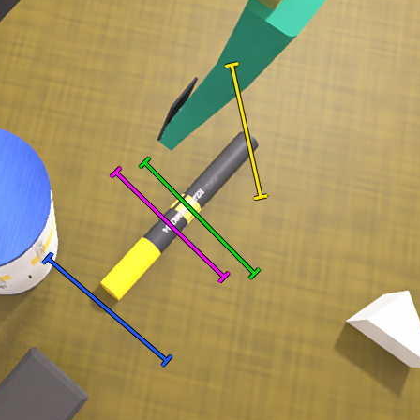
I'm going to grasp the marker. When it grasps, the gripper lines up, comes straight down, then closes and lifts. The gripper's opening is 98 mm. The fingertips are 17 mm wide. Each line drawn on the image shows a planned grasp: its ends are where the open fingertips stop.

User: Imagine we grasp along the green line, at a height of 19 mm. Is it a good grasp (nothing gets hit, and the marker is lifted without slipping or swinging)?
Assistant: No.
